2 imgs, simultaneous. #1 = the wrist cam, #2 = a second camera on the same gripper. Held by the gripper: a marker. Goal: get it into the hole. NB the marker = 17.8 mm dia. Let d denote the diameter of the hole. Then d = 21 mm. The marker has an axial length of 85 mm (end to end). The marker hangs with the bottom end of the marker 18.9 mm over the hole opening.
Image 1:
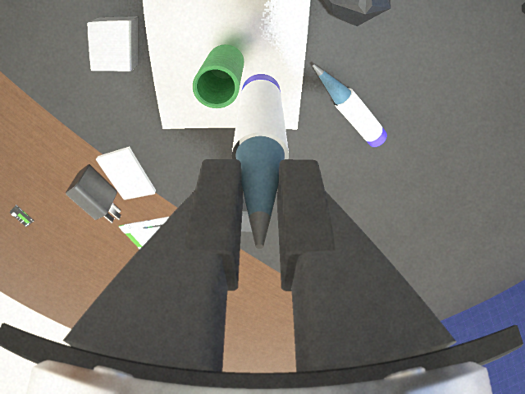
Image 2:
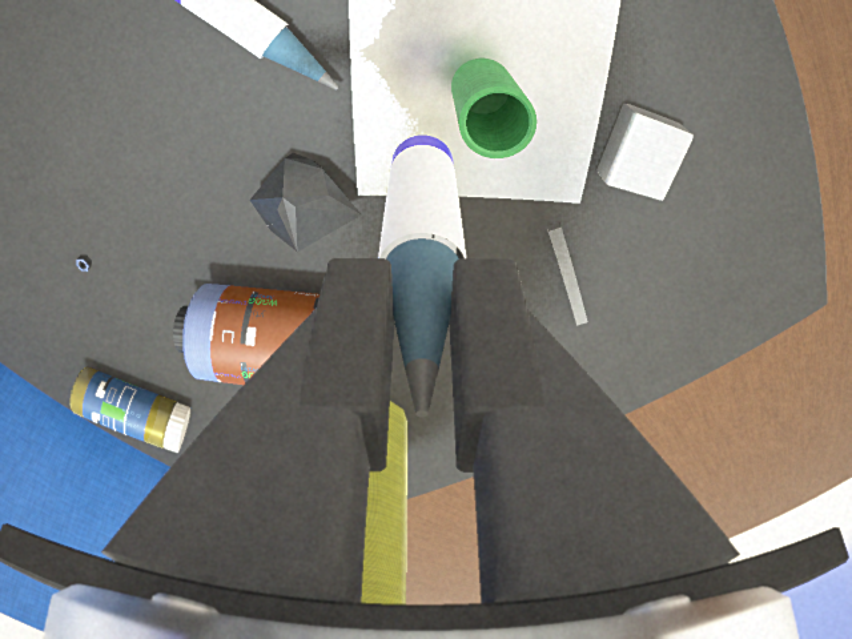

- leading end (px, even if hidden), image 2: (422, 161)
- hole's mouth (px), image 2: (498, 123)
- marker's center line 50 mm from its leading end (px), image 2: (422, 265)
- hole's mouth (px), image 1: (215, 87)
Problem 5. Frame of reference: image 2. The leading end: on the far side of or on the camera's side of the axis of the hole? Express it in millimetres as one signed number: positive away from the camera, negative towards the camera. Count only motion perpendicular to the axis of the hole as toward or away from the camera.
0
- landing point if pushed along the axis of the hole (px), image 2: (422, 138)
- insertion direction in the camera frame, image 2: [-0.01, -0.70, 0.71]
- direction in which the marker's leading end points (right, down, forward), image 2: [-0.01, -0.70, 0.71]
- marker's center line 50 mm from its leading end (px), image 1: (260, 153)
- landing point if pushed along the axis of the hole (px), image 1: (261, 76)
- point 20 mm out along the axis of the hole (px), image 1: (209, 103)
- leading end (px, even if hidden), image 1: (261, 90)
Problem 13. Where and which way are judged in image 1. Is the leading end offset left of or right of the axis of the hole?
right
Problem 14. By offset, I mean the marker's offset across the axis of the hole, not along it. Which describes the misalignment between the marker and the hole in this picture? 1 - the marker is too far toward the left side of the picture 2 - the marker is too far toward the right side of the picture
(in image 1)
2
